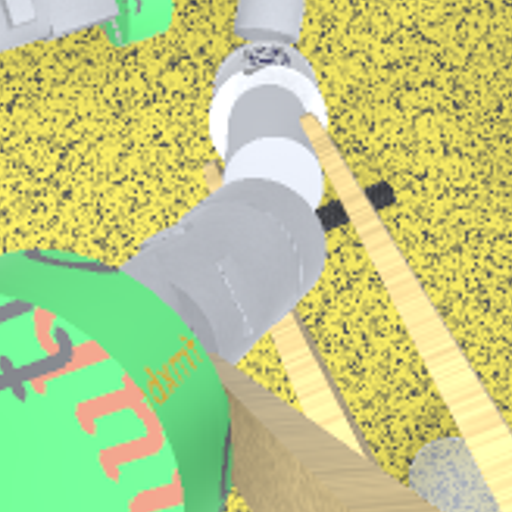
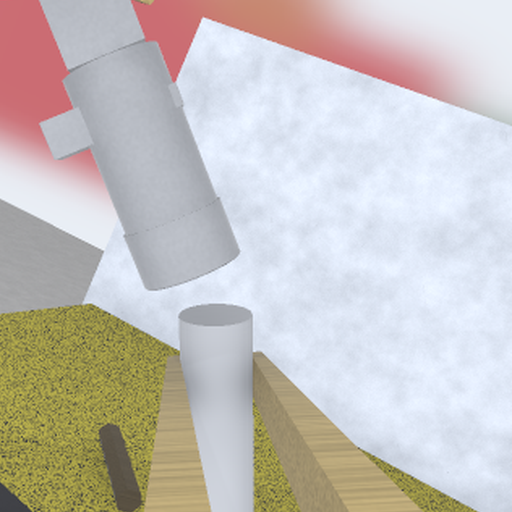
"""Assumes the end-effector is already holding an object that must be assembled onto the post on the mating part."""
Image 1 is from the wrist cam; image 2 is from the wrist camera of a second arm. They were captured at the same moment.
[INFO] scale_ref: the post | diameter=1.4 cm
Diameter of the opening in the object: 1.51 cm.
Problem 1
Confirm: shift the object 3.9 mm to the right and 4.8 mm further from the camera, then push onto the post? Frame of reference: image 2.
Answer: Not yet. Tilt the object's rear end 20° to the right and 4° nearer to the camera, pivoting on its leading end. Then make that move, and push it straight on.
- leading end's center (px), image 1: (259, 242)
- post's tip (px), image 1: (272, 184)
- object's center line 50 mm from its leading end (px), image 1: (102, 383)
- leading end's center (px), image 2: (192, 270)
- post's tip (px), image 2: (215, 314)
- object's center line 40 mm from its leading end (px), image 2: (107, 57)
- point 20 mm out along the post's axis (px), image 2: (212, 210)
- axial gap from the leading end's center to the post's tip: 10.0 mm
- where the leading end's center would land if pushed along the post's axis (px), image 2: (194, 322)
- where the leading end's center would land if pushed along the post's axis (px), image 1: (259, 224)
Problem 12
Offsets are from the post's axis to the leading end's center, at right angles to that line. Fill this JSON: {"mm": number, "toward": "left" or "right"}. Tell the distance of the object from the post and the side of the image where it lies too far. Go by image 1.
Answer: {"mm": 1.6, "toward": "left"}
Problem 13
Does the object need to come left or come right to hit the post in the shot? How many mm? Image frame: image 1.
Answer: Right, 1.6 mm
